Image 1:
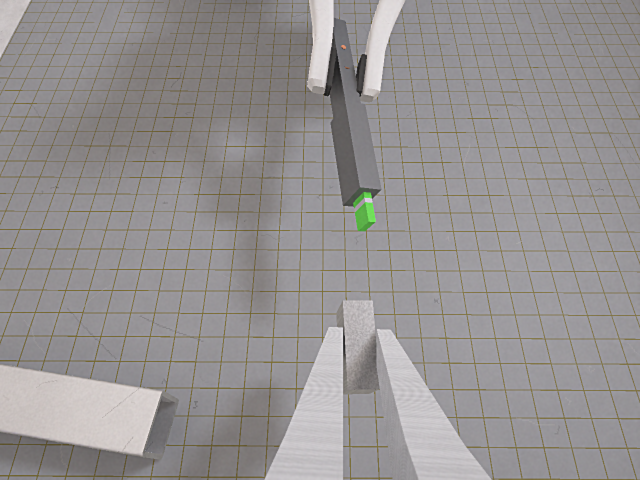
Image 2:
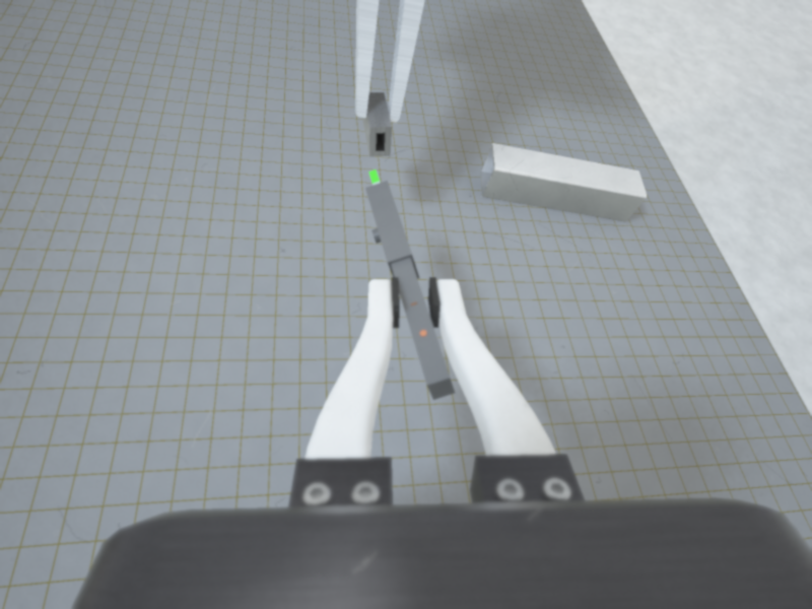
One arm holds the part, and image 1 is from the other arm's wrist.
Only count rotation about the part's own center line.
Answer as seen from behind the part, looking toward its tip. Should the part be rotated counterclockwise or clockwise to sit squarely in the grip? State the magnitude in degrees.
15° clockwise
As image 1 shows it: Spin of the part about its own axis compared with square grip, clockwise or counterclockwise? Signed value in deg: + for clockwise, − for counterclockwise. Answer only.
+15
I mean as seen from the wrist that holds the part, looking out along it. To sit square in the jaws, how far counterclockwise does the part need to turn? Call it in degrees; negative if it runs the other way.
-15
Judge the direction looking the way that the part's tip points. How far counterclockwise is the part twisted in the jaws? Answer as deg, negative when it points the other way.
+15
